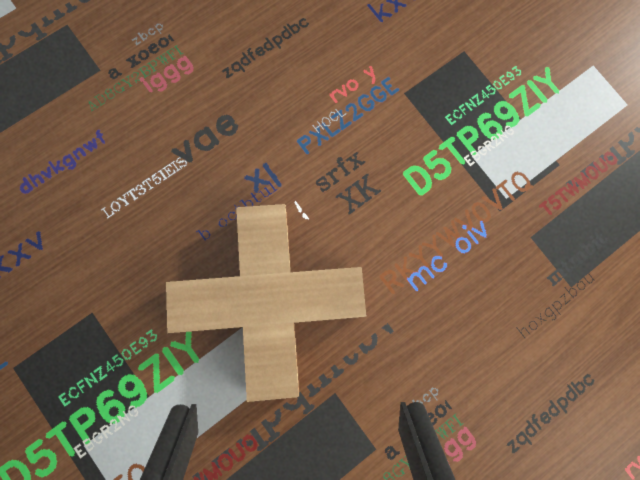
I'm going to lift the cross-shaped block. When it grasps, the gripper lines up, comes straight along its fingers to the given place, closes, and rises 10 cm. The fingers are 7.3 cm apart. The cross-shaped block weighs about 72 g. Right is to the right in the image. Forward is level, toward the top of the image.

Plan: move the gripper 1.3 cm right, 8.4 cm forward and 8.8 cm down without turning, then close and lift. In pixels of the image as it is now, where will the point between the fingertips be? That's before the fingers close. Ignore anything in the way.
(322, 231)

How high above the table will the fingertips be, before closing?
1.3 cm

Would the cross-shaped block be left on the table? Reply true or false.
true
